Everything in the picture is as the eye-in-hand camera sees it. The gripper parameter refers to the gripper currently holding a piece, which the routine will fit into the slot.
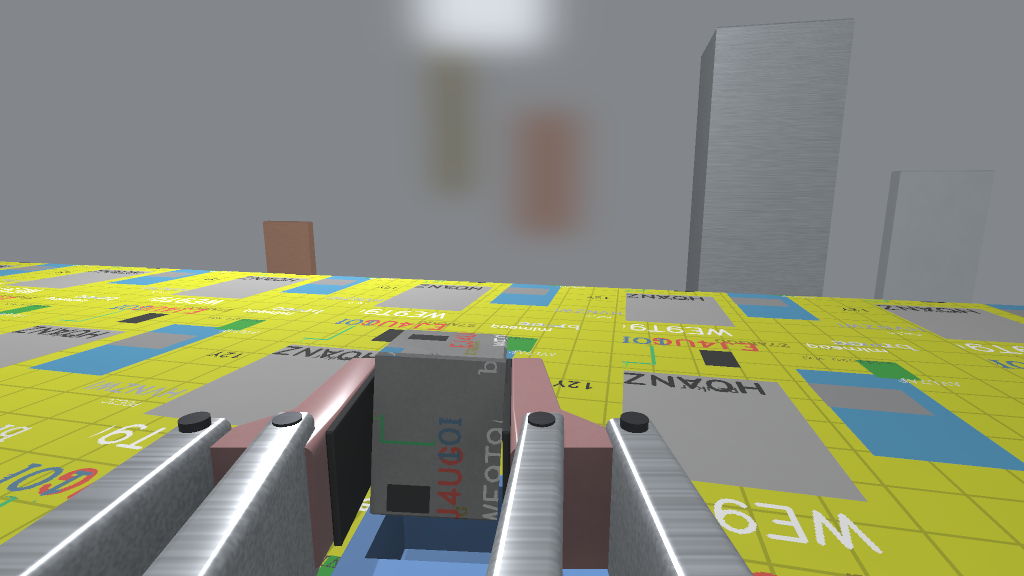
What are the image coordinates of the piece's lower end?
(442, 487)
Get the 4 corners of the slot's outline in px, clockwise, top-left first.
(401, 482), (504, 486), (493, 564), (364, 558)
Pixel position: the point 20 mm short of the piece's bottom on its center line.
(446, 406)
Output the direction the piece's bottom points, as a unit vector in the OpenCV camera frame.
[-0.06, 0.99, 0.09]
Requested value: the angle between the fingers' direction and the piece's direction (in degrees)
96
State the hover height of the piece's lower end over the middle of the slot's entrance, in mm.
8
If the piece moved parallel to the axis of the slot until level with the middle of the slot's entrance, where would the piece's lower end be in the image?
(443, 518)
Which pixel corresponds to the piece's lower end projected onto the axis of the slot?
(441, 487)
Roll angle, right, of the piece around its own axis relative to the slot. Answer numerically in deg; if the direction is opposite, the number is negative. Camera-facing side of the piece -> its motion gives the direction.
4
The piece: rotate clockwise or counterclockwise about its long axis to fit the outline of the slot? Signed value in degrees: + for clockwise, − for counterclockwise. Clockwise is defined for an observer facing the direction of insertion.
4
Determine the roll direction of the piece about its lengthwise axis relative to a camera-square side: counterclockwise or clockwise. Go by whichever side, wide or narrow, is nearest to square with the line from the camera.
Clockwise
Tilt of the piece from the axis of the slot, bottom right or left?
Left
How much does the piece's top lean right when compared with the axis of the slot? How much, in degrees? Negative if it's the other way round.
4
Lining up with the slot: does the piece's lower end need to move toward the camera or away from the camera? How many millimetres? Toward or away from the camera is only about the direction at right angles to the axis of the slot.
0 mm
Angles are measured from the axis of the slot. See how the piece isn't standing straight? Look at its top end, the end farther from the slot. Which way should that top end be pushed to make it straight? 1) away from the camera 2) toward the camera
2
